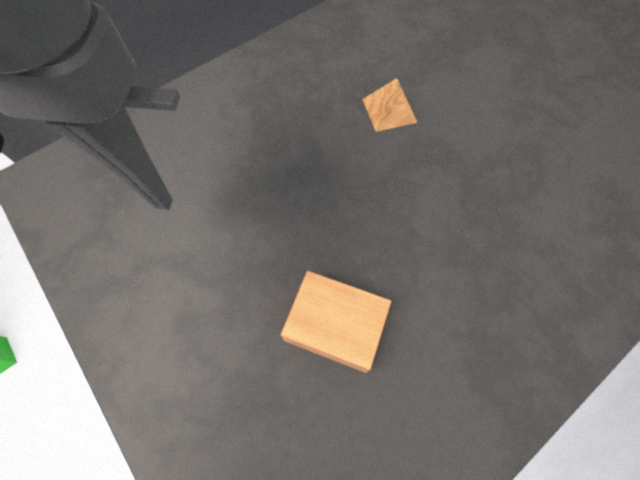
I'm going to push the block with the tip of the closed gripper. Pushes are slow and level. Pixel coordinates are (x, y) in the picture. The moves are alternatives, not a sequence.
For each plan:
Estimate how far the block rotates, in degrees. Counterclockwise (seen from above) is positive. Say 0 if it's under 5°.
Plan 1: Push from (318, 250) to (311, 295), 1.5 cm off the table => 20
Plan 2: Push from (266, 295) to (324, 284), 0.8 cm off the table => -26
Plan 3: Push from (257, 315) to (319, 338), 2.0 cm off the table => 25
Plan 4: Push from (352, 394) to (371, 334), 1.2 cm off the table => 35
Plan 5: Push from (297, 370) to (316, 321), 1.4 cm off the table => -23
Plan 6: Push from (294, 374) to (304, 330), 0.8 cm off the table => -21
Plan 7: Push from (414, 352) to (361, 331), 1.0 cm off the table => 0
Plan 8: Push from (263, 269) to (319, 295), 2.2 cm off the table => -9
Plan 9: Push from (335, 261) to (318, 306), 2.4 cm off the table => 27
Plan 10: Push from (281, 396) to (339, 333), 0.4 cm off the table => 17
